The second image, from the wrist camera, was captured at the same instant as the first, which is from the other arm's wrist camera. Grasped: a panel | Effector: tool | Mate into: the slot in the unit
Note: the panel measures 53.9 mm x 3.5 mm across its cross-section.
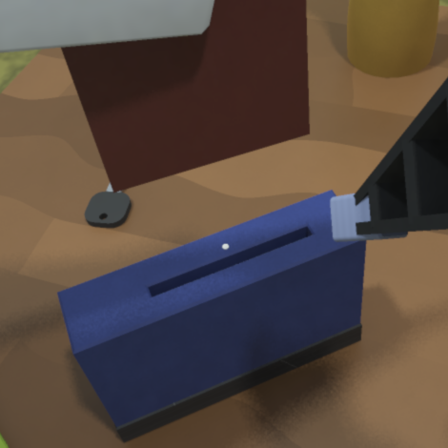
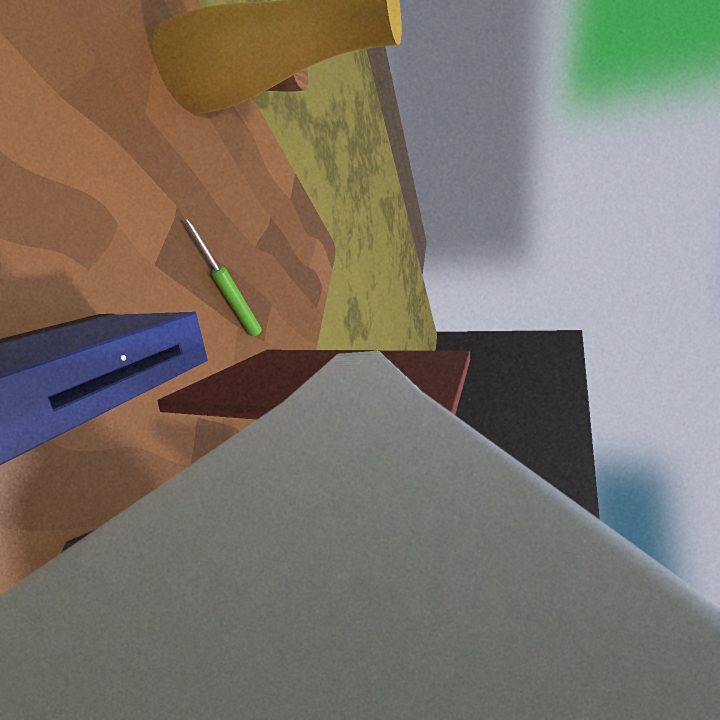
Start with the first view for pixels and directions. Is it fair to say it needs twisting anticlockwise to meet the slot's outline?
Yes
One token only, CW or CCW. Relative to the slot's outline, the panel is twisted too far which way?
CW
